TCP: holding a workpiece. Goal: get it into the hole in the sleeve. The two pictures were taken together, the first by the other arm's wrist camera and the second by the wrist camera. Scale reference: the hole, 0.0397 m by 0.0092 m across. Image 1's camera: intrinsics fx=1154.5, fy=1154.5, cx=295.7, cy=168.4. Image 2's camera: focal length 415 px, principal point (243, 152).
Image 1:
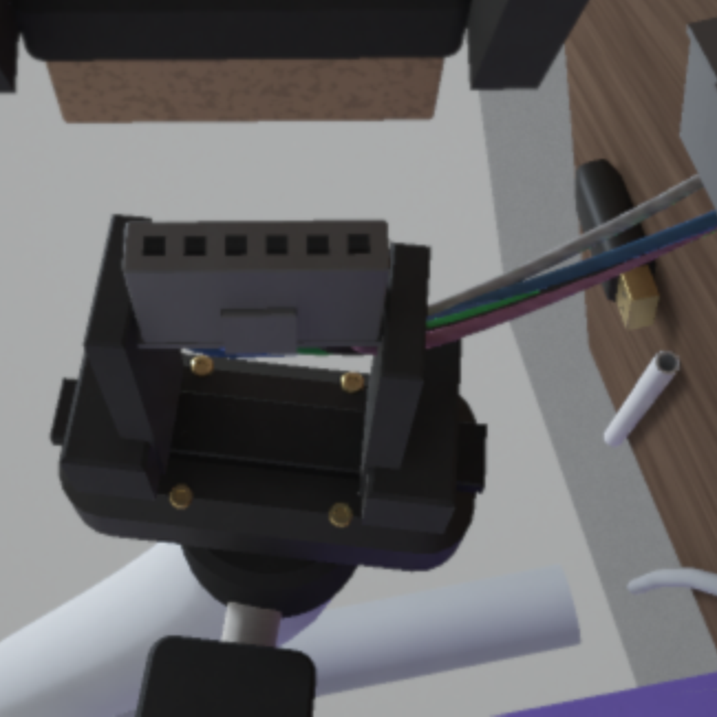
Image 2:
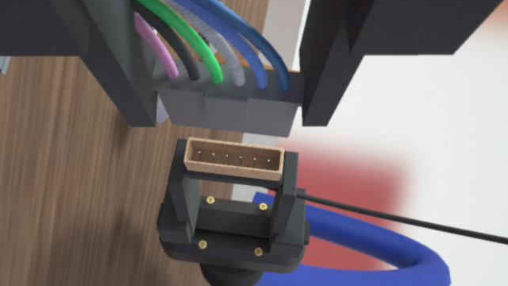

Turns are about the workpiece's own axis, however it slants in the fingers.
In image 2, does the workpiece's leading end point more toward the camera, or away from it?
away

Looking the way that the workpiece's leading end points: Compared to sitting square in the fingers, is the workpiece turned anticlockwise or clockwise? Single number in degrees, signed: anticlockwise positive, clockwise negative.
-7

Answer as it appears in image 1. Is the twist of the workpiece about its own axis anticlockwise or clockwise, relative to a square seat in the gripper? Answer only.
anticlockwise

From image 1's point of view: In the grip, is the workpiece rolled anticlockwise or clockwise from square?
anticlockwise

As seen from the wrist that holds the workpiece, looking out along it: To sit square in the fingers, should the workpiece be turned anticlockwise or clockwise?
anticlockwise
